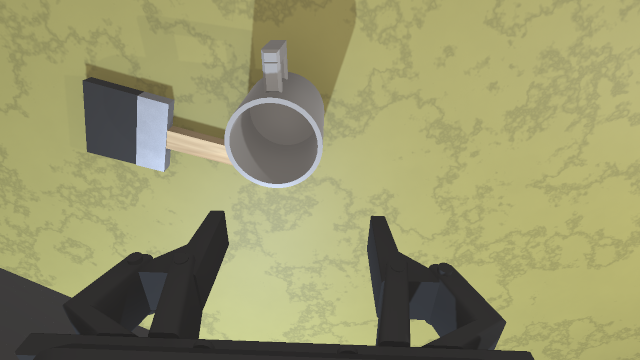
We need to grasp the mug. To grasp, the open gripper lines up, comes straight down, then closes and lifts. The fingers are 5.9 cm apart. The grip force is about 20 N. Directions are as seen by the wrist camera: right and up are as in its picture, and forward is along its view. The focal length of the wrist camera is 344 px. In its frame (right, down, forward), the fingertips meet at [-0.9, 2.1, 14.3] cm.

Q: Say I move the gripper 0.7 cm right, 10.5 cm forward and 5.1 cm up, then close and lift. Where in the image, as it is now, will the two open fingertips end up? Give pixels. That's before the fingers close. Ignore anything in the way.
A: [276, 137] and [357, 140]

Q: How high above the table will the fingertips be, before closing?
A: 6.6 cm

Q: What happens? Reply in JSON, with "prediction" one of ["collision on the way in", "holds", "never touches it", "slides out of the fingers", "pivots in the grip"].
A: {"prediction": "holds"}
